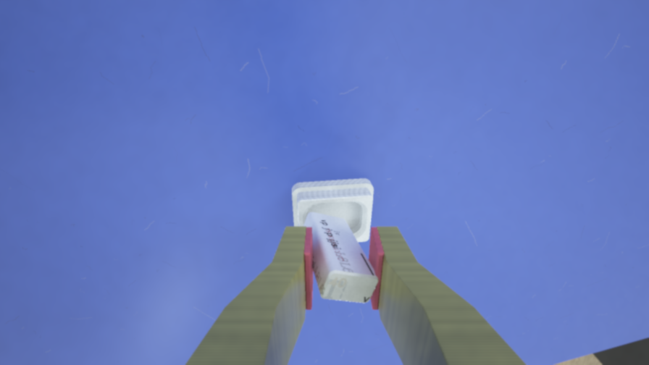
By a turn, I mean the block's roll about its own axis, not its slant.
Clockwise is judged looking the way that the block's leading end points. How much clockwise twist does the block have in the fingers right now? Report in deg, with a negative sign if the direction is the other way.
+19

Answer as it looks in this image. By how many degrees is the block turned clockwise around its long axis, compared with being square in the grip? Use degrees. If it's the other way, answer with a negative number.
+19
